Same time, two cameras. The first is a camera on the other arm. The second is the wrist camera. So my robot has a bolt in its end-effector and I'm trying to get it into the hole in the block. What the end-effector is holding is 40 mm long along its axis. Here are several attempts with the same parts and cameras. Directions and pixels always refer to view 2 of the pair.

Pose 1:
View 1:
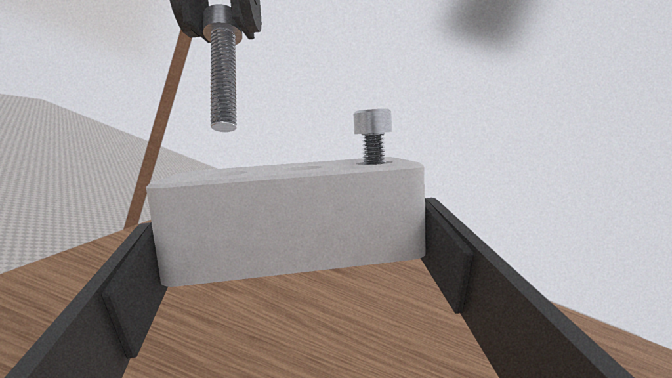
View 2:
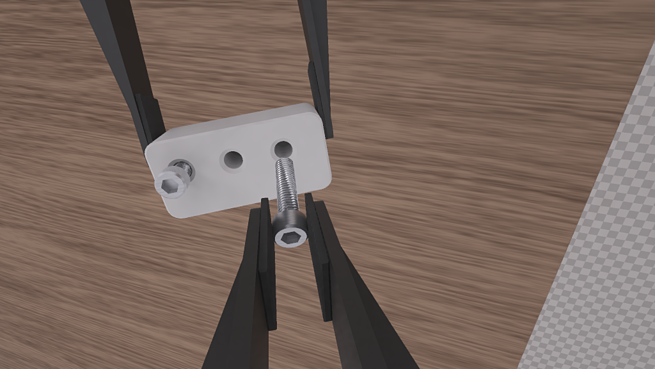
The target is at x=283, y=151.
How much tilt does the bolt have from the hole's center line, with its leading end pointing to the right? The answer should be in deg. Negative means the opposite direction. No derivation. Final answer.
-1

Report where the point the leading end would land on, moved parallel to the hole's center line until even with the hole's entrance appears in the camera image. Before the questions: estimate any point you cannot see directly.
x=283, y=154

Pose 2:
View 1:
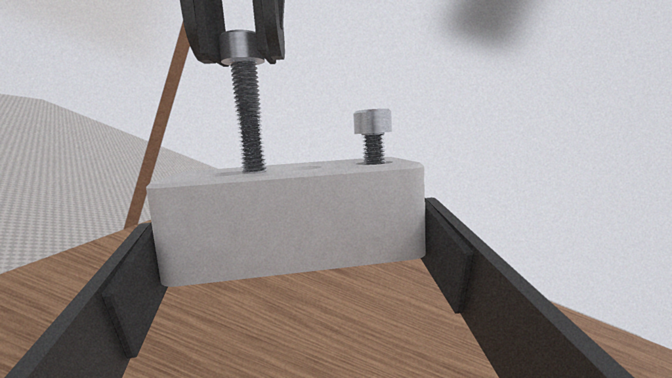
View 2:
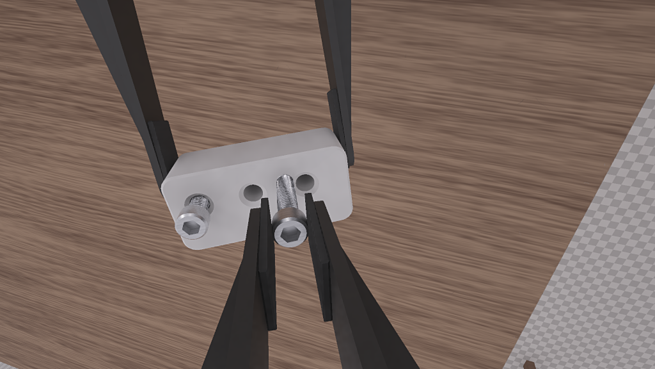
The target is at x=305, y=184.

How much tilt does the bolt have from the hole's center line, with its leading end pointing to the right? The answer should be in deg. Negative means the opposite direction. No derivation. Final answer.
0

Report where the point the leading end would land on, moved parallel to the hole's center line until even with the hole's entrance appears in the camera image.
x=285, y=182

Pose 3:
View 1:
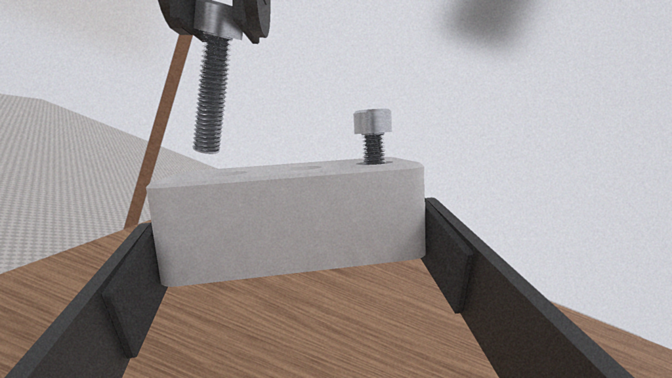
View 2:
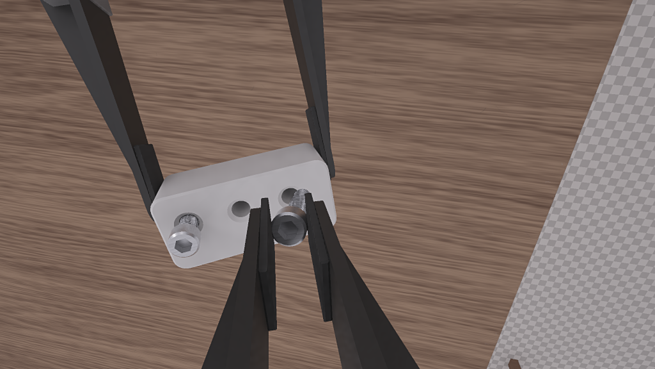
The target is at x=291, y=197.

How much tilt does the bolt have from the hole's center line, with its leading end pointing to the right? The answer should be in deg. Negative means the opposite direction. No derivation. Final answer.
+13

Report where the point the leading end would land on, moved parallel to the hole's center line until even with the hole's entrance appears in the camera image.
x=299, y=189
